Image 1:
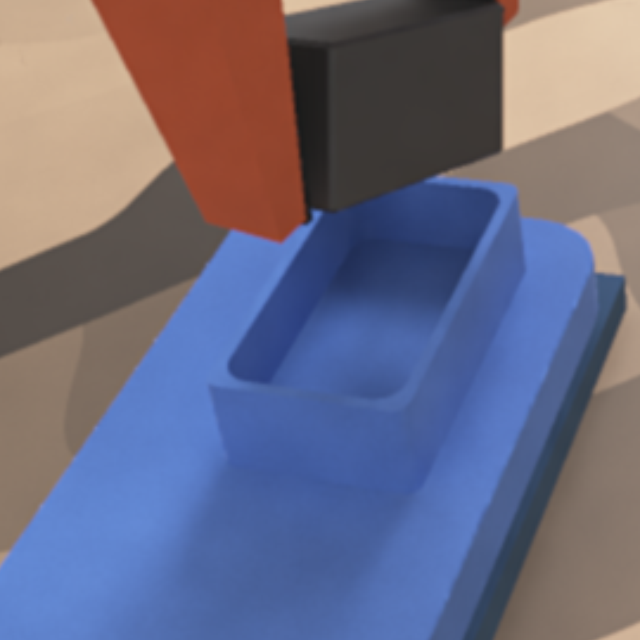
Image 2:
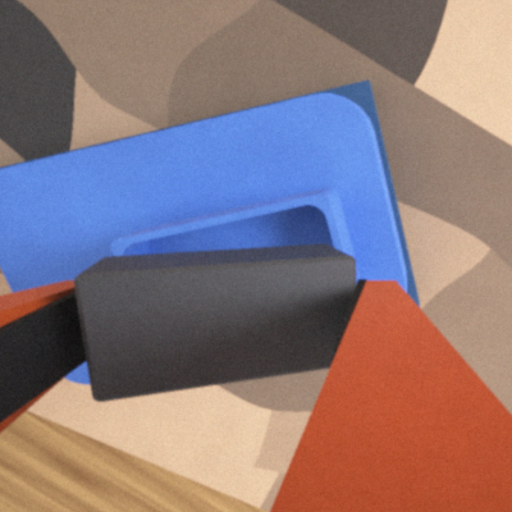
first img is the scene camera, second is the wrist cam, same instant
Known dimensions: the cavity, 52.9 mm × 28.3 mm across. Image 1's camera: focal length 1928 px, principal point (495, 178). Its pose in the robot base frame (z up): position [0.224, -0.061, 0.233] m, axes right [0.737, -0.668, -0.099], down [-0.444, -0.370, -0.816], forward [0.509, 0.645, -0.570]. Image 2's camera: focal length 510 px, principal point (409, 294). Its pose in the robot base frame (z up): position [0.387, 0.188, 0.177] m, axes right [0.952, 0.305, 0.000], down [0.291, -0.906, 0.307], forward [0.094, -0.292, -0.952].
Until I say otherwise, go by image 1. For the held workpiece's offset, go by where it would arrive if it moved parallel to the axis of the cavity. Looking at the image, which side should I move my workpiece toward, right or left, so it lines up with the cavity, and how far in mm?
Left, 2.1 mm

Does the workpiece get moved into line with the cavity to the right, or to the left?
left

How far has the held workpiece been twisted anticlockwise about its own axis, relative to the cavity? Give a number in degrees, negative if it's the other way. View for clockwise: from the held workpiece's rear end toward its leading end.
-12

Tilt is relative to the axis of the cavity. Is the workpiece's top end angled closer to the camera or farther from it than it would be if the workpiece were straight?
It's angled farther from the camera.

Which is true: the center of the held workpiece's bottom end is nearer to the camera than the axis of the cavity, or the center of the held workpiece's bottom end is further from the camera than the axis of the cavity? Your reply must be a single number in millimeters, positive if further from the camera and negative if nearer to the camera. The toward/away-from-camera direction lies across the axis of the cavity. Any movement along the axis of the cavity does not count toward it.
3.2

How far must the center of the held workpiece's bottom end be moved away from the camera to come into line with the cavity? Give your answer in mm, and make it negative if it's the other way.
-3.2

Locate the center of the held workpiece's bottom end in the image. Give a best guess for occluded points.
(365, 173)

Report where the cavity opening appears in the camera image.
(369, 278)

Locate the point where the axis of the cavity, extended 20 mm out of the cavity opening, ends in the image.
(351, 174)

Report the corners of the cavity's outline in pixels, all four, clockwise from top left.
(347, 173), (506, 190), (396, 402), (217, 377)

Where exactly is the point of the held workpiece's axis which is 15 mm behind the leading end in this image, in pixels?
(364, 75)

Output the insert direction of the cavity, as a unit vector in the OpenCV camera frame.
[0.10, 0.82, 0.57]

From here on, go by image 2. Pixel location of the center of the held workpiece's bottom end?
(227, 298)

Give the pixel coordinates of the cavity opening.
(236, 278)

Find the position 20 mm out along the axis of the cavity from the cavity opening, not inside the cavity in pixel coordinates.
(206, 303)

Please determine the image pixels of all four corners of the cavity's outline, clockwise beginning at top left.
(117, 246), (321, 201), (350, 308), (158, 348)

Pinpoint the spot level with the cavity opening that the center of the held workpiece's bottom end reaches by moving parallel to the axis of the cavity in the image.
(251, 276)

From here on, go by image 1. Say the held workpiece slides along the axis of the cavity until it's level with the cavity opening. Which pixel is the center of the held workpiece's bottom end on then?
(381, 264)

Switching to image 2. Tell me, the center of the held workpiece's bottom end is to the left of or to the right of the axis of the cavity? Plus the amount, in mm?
right, 3.8 mm
